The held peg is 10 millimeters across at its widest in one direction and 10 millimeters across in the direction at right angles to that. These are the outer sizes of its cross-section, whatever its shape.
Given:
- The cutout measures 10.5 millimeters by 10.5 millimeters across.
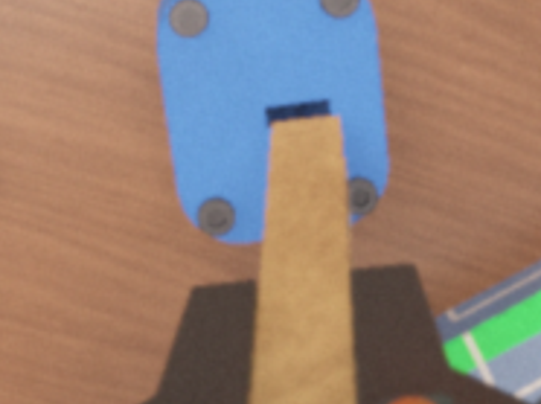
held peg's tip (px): [310, 149]
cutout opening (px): [300, 134]
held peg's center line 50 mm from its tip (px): [309, 352]
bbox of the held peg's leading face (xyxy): [273, 116, 346, 181]
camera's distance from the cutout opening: 16.9 cm
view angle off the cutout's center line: 13°
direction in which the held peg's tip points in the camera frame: [0.00, -0.63, 0.77]
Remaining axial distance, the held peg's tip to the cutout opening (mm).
Can't tell exactly from nearly end-on: roughly 4 to 21 mm. A look from the side would help.
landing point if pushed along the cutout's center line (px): [300, 134]
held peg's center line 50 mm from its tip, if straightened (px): [377, 247]
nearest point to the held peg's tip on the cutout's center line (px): [310, 149]
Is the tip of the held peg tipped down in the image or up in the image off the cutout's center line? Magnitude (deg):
up, 14°
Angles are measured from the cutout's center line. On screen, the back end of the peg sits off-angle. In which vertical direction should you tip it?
Up
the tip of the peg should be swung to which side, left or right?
left
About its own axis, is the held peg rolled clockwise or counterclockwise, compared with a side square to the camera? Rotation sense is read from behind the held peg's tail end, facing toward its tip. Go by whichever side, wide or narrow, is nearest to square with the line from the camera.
counterclockwise
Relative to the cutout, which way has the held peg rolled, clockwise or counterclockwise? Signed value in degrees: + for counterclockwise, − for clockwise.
2
